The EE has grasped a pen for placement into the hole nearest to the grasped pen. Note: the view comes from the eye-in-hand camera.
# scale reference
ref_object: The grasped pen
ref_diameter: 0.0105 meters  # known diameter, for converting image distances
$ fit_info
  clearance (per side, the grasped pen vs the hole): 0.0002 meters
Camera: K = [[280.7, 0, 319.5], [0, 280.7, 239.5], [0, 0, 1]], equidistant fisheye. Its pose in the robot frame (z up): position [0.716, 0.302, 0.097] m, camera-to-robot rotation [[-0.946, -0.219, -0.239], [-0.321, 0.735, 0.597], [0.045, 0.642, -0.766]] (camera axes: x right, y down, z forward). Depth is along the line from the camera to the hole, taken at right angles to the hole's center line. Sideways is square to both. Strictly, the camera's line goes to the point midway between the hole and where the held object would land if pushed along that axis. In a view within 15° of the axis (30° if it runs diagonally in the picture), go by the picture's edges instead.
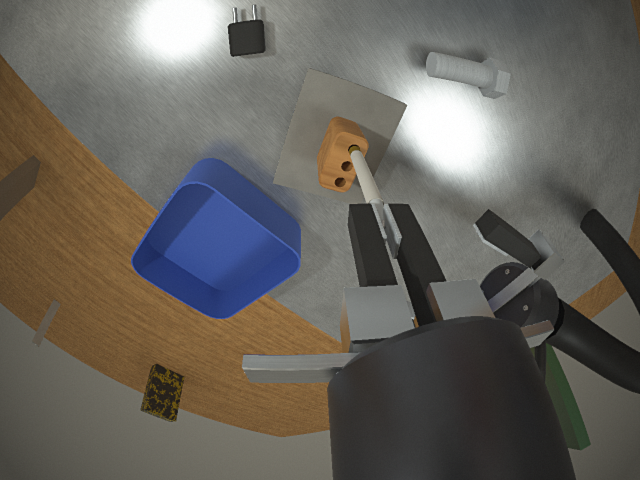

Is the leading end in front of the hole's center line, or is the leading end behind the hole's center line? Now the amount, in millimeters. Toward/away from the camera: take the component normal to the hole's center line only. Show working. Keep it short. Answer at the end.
Leading end at [354, 150], hole at [354, 149]
Gap along the axis ≈ 2.7 mm
Pushed straight in, it lands at [354, 149]
Its miss has a component of 0.0 px away from the viewer
Scale that way ≈ 1.01 px/mm
Offset = 0.0 / 1.01 = 0.0 mm
Answer: 0.0 mm

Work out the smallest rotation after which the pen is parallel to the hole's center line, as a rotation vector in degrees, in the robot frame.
[0, 0, 0]

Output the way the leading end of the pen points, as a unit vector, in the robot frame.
[0.00, 0.00, -1.00]

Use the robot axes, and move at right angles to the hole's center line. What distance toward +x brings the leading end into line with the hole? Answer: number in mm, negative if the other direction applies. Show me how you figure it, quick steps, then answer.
Move to the right ≈ 0.0 mm, along [-0.74, -0.68, 0.00]
Move away from the viewer ≈ 0.0 mm, along [-0.68, 0.74, 0.00]
x: 0.0 × -0.74 + 0.0 × -0.68 = 0.0 mm
Answer: 0.0

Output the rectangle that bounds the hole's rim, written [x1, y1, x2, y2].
[348, 144, 360, 155]

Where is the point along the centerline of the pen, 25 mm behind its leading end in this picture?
[359, 162]
